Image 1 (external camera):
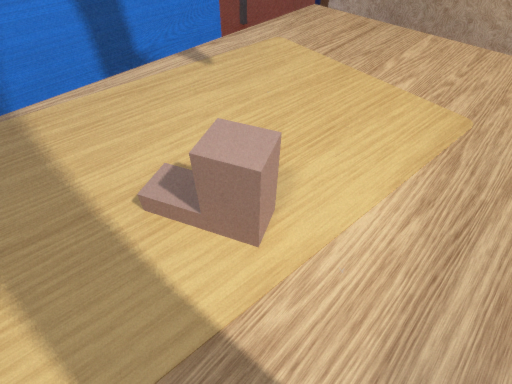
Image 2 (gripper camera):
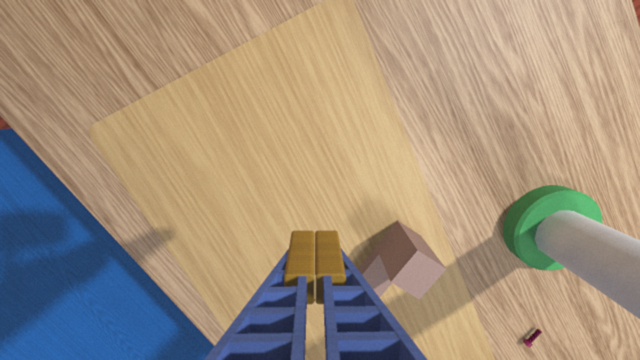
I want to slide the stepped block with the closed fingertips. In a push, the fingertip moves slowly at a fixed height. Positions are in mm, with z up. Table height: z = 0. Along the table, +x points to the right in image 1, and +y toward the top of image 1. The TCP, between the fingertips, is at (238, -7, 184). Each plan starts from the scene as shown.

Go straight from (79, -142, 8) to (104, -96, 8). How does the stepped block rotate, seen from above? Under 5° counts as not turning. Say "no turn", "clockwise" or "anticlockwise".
clockwise

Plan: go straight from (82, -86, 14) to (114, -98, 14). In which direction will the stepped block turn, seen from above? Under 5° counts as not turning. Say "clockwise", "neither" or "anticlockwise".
neither

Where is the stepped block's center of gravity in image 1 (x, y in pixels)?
(224, 188)

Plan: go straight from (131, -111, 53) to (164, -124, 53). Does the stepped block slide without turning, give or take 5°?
No

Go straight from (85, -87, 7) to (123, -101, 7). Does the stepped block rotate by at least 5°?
No.
